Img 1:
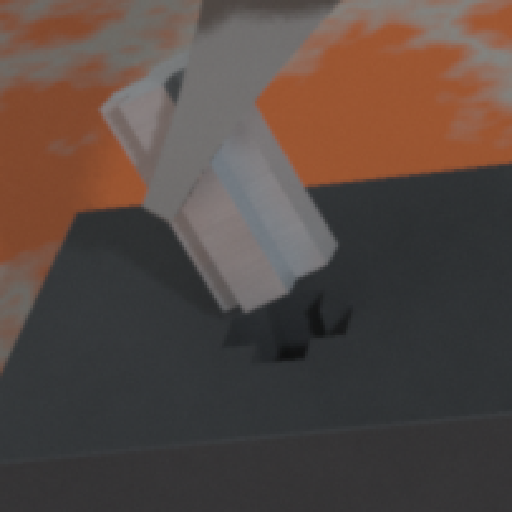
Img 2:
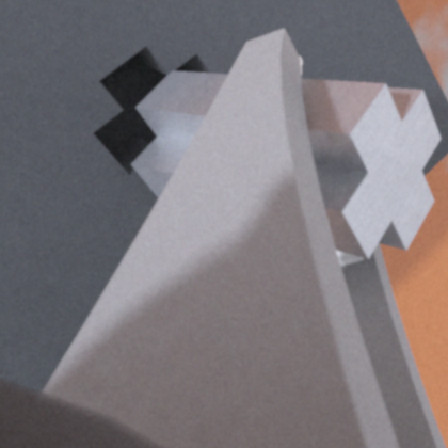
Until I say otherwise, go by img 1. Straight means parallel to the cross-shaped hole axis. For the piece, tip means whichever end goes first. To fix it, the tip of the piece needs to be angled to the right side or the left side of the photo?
It needs to be angled to the left side.
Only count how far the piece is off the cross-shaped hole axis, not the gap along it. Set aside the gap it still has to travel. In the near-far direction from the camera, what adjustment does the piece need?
Move it nearer the camera.
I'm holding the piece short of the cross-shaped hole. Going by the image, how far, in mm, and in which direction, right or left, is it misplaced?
1.2 mm, right
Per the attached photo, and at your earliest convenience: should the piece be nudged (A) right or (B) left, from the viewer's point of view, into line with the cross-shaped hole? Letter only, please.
B
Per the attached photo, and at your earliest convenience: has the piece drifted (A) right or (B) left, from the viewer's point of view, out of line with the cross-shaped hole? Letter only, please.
A
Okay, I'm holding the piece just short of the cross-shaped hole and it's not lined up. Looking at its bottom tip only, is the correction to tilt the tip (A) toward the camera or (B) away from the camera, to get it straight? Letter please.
B
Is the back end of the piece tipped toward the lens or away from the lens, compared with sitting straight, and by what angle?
Away from the lens, 15°
